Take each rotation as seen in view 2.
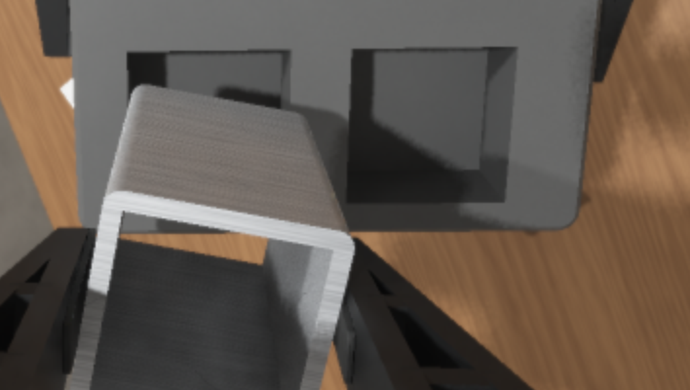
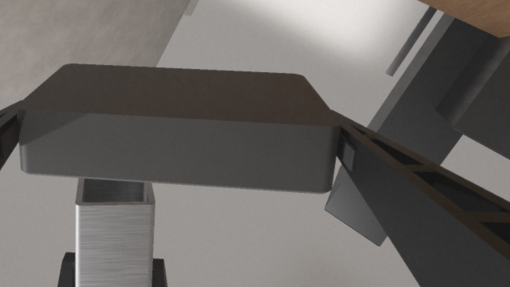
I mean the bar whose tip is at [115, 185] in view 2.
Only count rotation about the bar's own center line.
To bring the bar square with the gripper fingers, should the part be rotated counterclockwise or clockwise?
clockwise
